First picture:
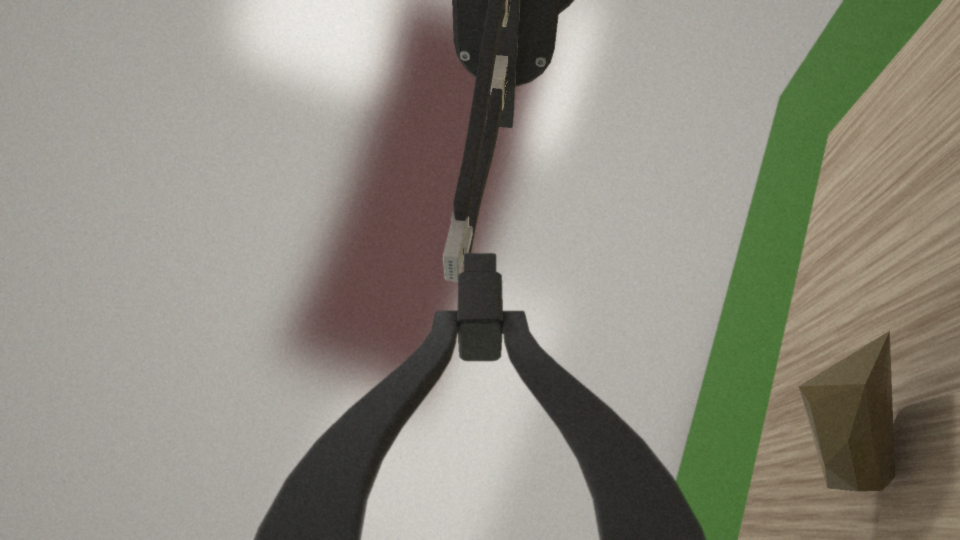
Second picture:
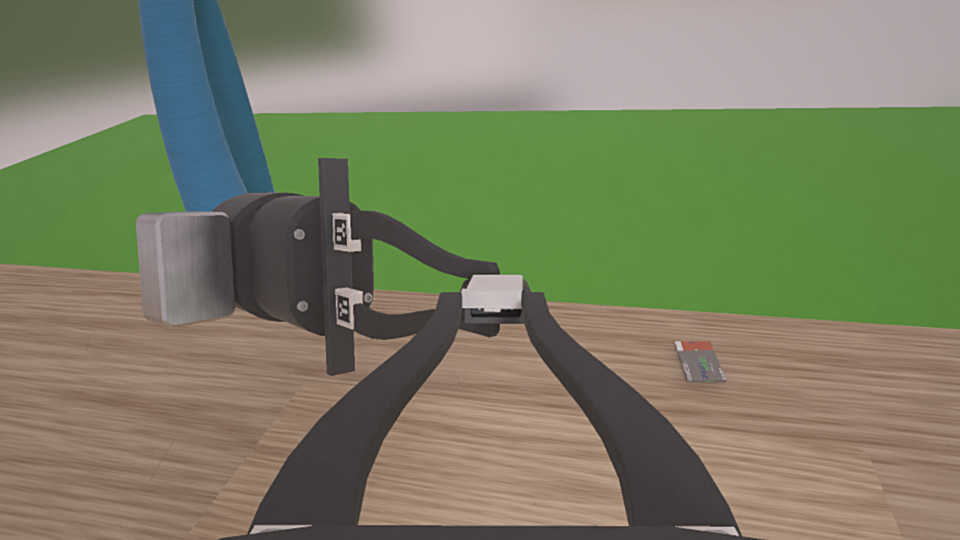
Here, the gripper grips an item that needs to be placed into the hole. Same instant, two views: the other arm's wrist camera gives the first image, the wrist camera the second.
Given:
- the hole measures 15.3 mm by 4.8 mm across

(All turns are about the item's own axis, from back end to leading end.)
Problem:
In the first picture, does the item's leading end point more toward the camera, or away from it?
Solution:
toward
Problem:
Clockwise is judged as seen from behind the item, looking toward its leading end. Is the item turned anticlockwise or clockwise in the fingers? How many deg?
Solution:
anticlockwise, 2°
